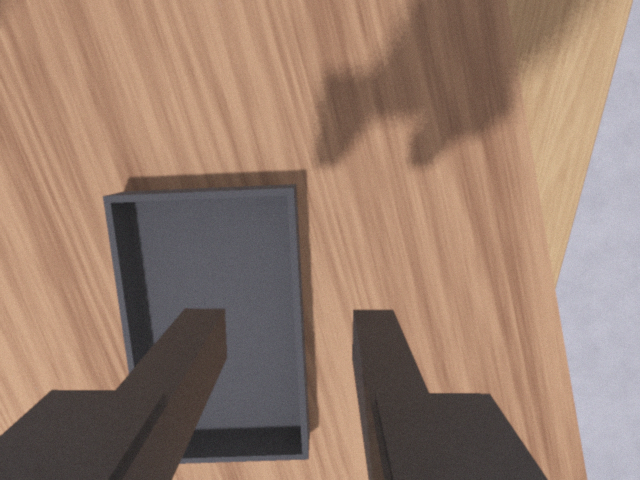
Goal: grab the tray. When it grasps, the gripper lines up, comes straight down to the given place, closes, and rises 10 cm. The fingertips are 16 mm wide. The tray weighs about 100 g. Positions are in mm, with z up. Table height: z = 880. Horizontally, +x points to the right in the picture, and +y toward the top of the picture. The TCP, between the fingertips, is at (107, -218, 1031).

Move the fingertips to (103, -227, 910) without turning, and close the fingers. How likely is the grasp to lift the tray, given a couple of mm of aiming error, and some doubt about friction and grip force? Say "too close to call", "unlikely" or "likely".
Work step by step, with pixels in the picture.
Open fingertips: (263, 259) and (330, 260)
Their height above the table: 30 mm
Way in: clear.
Between the pads: nothing. They close 3 mm short of it.
Answer: unlikely

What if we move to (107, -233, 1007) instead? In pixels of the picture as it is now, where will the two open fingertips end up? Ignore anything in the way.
(242, 342) and (347, 343)

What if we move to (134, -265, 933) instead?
(316, 337) and (386, 338)
